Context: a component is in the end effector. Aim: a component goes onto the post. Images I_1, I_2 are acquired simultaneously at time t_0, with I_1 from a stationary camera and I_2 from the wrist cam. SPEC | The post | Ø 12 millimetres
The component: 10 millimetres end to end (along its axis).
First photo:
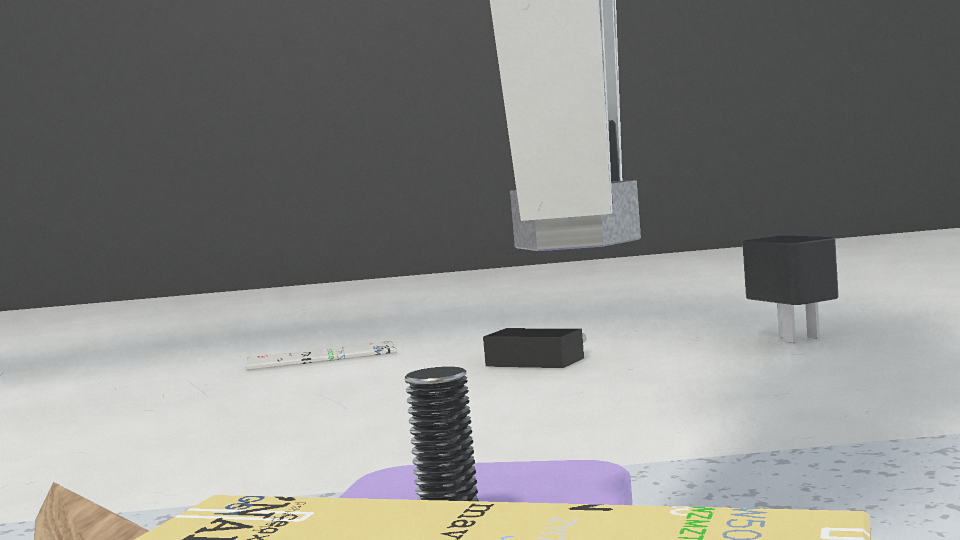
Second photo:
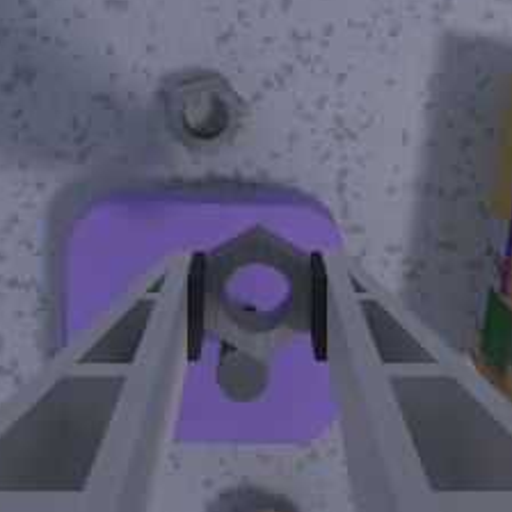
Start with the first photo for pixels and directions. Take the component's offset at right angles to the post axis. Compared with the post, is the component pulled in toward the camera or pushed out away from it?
Pulled in
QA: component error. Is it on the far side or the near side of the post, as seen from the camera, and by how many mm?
Near side, 8 mm
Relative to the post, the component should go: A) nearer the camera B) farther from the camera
B
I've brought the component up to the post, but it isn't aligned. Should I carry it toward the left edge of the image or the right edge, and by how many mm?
The left edge, 27 mm
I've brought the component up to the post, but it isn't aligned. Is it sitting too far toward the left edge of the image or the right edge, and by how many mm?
The right edge, 27 mm
